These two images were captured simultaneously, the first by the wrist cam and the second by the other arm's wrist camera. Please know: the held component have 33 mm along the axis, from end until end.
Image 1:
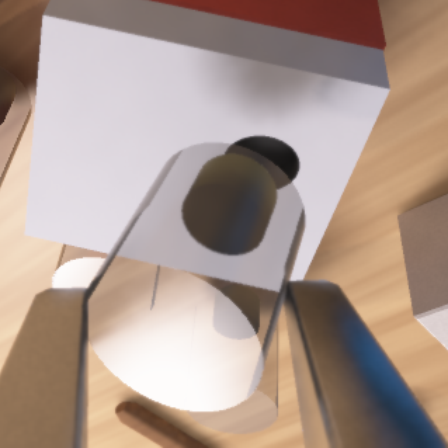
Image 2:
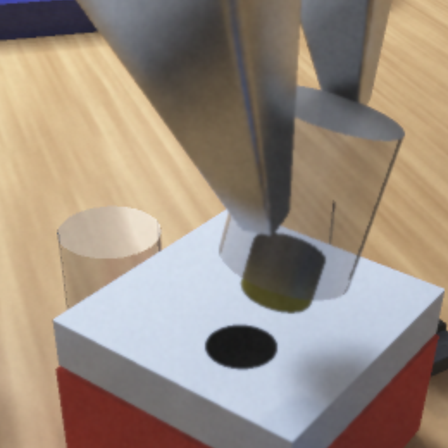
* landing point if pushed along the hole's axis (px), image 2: (272, 342)
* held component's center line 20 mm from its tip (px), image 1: (200, 268)

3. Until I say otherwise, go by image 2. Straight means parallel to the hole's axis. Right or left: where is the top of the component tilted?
right

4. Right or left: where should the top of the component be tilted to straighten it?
left
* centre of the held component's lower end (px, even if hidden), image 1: (237, 187)
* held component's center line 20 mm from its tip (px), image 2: (308, 189)
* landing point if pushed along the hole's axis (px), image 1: (240, 142)
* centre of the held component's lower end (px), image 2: (275, 294)

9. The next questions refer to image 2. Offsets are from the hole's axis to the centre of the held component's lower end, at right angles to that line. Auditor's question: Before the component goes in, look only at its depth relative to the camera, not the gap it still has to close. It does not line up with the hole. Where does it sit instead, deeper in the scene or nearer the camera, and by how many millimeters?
Deeper in the scene, 1.5 mm
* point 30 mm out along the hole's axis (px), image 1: (255, 310)

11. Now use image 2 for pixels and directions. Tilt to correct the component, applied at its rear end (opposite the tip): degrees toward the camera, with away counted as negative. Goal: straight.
7.9°

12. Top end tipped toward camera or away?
away
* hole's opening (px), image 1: (260, 164)
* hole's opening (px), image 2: (241, 346)
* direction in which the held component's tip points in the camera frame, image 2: [-0.26, 0.83, 0.50]

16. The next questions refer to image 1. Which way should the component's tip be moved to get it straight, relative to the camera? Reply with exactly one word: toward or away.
toward

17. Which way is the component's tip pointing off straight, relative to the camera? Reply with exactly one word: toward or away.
away

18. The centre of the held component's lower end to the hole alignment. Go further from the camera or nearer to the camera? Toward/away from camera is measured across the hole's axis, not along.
further

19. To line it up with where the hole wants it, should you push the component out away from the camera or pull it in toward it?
Push out
